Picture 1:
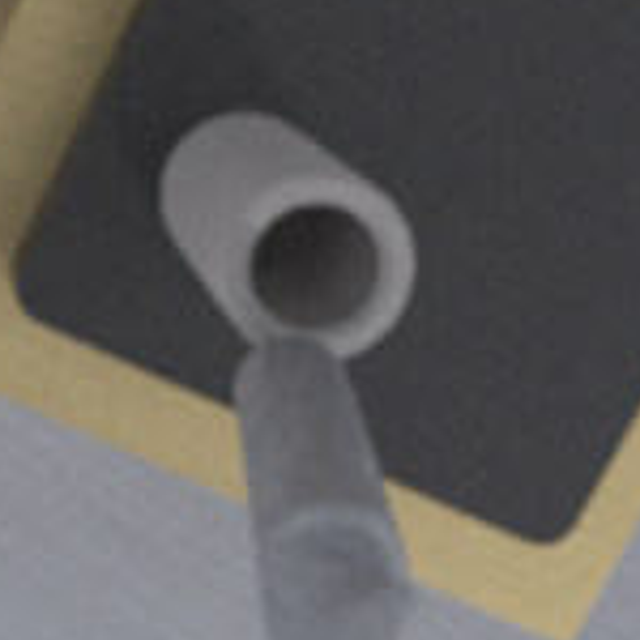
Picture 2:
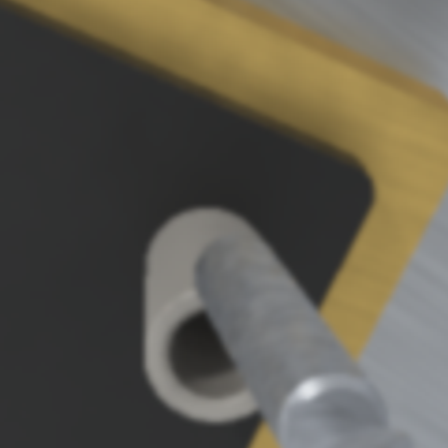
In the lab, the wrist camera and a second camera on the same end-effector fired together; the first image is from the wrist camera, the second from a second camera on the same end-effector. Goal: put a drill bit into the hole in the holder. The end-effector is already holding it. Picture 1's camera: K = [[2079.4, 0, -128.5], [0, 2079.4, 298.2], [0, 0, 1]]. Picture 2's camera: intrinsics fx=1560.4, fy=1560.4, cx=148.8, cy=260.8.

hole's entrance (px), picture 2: (216, 356)
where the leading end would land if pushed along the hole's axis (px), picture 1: (289, 385)
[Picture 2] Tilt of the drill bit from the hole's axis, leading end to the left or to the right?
left
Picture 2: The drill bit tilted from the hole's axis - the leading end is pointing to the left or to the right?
left
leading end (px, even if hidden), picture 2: (234, 272)
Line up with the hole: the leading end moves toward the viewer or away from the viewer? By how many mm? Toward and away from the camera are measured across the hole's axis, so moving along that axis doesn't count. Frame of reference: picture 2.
7.6 mm away
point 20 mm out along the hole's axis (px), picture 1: (389, 343)
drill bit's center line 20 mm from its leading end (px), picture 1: (311, 479)
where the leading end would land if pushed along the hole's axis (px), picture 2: (233, 270)
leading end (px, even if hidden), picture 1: (291, 387)
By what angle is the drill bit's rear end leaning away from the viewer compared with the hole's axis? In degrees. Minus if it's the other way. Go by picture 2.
+1
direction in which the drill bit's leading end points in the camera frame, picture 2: [-0.13, -0.27, 0.95]
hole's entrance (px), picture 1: (316, 268)
